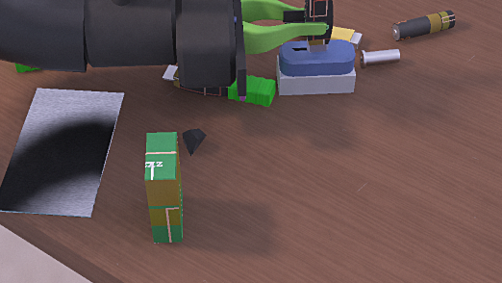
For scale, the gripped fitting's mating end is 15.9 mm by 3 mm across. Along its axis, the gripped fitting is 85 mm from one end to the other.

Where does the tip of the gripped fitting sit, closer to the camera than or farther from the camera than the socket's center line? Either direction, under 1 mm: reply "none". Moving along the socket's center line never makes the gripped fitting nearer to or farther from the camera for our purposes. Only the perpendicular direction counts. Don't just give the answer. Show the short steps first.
Tip at (317, 50), socket at (303, 49)
Gap along the axis ≈ 2.1 mm
Pushed straight in, it lands at (317, 53)
Its miss has a component of 2.9 px closer to the camera
Scale that way ≈ 0.86 px/mm
Offset = 2.9 / 0.86 = 3.4 mm
Answer: closer
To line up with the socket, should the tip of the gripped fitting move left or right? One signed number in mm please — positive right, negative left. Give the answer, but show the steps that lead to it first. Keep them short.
Tip at (317, 50), socket at (303, 49)
Gap along the axis ≈ 2.1 mm
Pushed straight in, it lands at (317, 53)
Its miss has a component of 14.8 px right
Scale that way ≈ 1.36 px/mm
Offset = 14.8 / 1.36 = 10.9 mm
Answer: -10.9
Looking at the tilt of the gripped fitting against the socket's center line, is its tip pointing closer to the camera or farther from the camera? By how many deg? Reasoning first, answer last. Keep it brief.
If it were straight, the gripped fitting would be seen about 53° from end-on
It's seen about 51° from end-on
Its upper end leans 53 - 51 = 2° closer to the camera, so its tip points farther from the camera
Answer: farther, 2 degrees
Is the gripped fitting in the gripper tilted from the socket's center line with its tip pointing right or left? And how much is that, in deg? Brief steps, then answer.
Tip at (317, 50)
30 mm back along its center line: (318, 16)
If it were straight, that would be at (321, 15)
The difference has a component of 2.2 px left
At about 1.43 px/mm, that's 2.2 / 1.43 = 1.5 mm
Its upper end leans asin(1.5 / 30) = 3° that way, so its tip points right
Answer: right, 3 degrees
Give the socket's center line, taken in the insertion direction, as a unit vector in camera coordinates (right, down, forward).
[0.01, 0.59, 0.80]
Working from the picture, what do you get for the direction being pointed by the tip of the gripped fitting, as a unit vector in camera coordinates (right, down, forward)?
[0.06, 0.57, 0.82]
